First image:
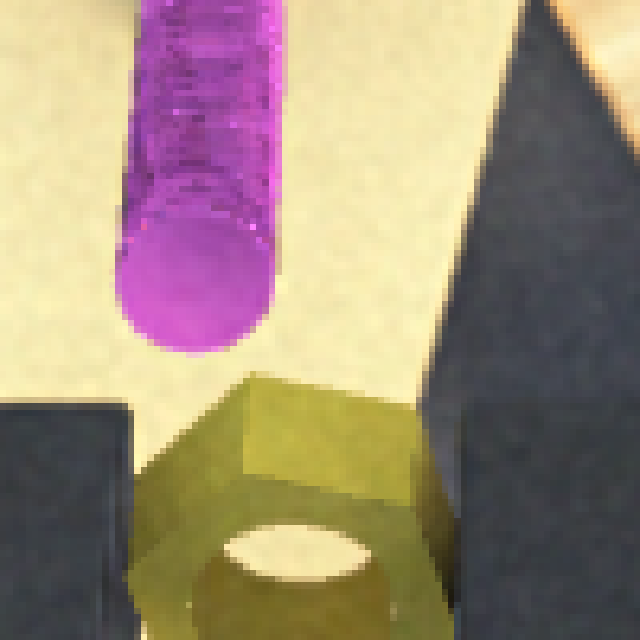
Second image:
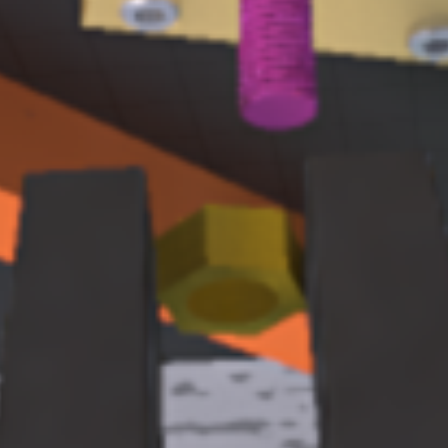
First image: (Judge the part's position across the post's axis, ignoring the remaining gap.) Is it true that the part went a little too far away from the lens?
Yes
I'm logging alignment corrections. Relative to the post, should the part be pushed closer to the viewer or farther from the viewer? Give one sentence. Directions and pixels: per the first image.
It should be pushed closer to the viewer.
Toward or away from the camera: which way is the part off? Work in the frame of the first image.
Away from the camera
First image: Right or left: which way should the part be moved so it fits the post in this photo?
left
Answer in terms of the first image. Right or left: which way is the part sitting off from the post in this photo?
right
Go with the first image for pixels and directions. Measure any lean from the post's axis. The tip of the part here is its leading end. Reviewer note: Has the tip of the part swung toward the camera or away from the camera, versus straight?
The tip has swung 7° toward the camera.
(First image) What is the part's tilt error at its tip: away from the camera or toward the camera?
The tip is off by 7° toward the camera.
